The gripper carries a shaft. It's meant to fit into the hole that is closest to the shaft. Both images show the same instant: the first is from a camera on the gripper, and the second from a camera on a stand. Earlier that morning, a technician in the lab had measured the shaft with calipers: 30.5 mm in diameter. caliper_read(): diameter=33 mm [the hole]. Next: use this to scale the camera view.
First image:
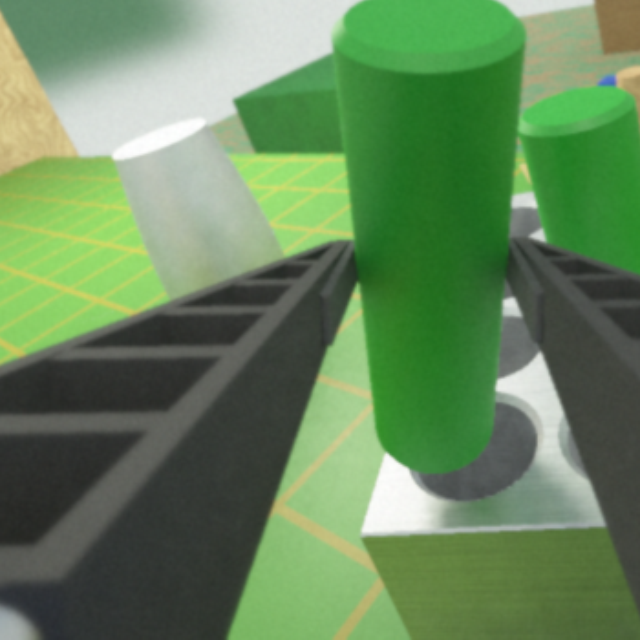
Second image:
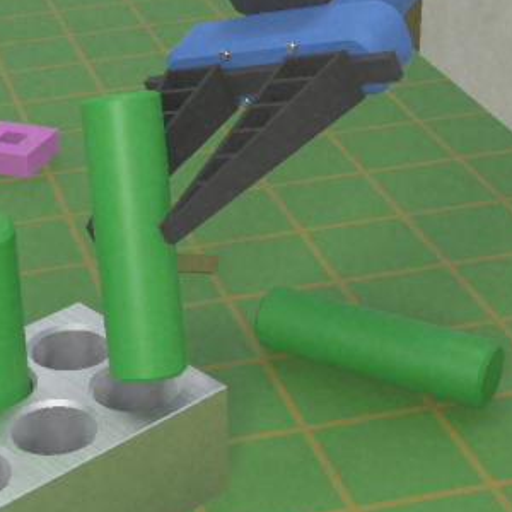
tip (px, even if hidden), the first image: (434, 422)
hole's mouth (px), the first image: (474, 441)
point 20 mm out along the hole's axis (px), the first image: (452, 383)
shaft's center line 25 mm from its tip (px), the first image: (433, 360)
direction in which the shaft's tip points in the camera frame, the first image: [0.00, 0.79, 0.61]
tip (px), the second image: (149, 375)
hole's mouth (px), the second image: (134, 385)
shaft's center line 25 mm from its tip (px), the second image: (142, 311)
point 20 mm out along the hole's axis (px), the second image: (132, 342)
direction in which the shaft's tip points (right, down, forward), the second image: [0.11, 0.98, 0.16]
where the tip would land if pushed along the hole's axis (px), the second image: (150, 393)
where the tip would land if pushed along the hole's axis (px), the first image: (443, 445)
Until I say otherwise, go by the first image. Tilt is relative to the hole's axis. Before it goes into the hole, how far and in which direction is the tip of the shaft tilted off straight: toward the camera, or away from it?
17° away from the camera
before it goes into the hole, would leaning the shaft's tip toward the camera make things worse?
no
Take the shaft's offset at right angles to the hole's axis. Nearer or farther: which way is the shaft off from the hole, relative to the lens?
Farther
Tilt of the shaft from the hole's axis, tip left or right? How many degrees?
12 degrees left
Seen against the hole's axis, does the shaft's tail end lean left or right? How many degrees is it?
12 degrees right
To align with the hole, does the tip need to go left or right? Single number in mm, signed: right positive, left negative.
7.9
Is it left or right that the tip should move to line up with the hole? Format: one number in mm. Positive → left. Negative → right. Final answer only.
-7.9
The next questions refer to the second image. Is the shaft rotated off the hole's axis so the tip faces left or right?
right
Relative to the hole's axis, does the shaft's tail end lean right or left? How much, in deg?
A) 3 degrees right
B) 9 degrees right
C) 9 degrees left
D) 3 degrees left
D
